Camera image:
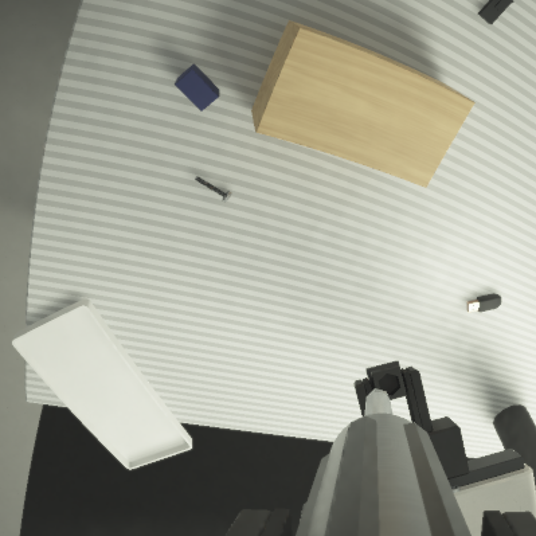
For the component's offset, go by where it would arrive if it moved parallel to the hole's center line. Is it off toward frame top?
No

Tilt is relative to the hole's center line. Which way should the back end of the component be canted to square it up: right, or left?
It should be canted right.

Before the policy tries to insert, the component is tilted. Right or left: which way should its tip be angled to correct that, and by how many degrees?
Left, 3 degrees

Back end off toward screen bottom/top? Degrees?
Toward screen bottom, 5°

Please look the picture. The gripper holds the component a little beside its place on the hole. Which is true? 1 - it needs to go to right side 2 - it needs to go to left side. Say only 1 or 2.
1
